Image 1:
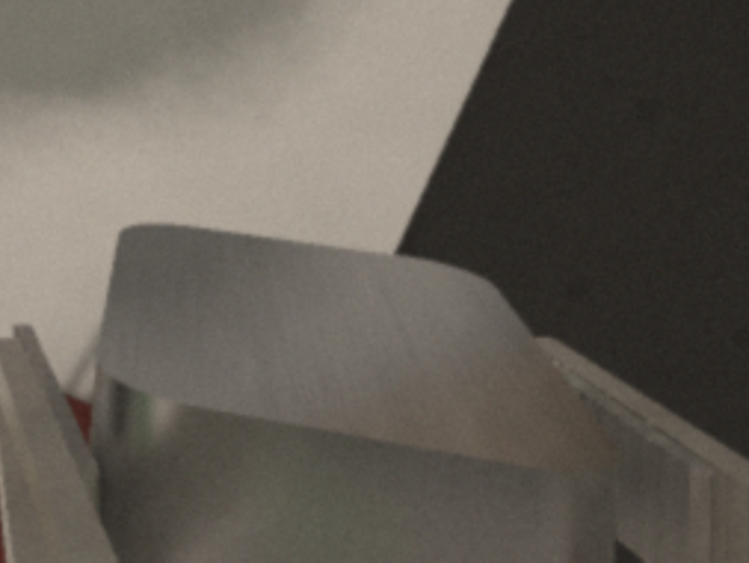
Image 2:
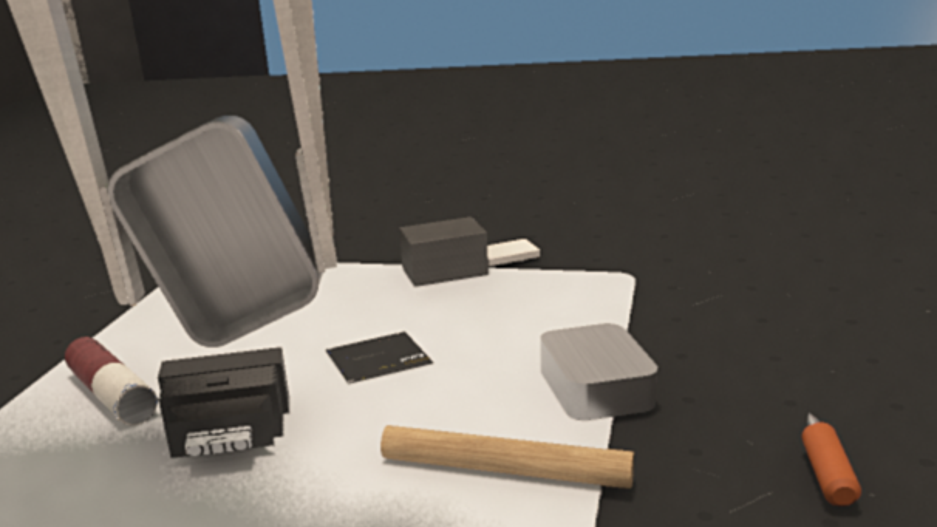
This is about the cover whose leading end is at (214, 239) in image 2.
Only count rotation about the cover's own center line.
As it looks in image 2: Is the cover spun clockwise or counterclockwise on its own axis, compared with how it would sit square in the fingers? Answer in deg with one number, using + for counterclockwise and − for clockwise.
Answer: +17

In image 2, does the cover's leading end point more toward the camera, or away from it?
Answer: Toward
